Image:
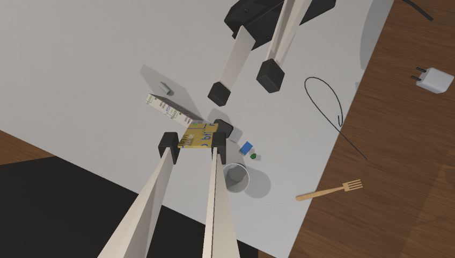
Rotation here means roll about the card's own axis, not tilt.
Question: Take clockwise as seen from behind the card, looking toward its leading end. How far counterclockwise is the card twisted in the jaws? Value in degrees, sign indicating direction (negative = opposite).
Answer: 4.5
